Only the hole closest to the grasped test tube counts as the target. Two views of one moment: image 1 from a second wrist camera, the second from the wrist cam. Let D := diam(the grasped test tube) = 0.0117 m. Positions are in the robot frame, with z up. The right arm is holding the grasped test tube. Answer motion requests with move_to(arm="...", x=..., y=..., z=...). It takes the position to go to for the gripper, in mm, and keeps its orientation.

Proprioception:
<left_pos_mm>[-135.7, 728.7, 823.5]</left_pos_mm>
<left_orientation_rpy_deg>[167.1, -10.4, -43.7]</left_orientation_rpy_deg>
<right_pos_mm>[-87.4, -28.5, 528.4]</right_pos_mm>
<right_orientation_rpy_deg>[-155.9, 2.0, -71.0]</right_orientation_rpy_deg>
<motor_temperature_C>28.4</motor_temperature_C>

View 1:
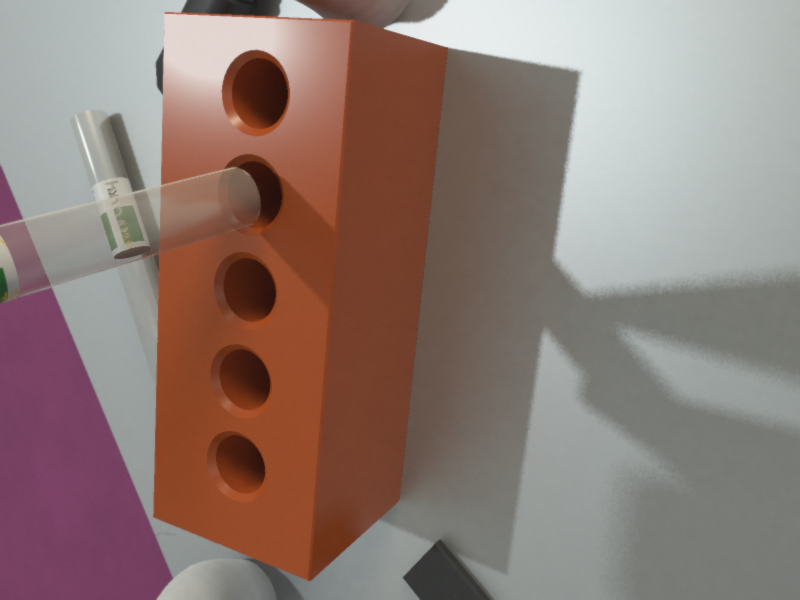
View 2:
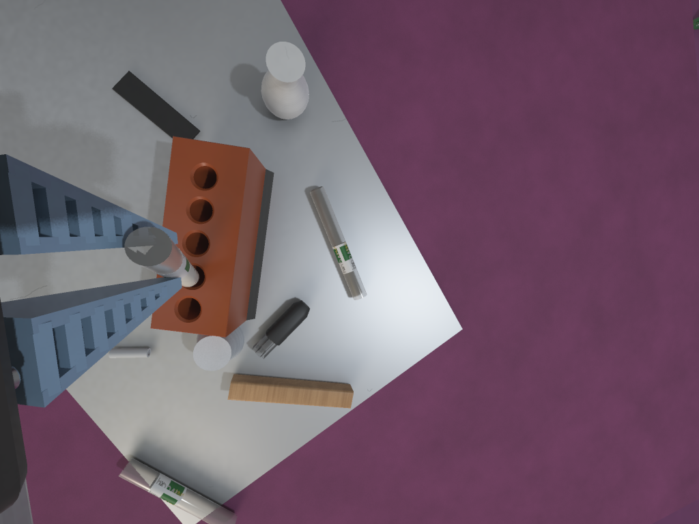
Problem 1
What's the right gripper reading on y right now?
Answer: -28.5
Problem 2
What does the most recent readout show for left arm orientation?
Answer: [167.1, -10.4, -43.7]
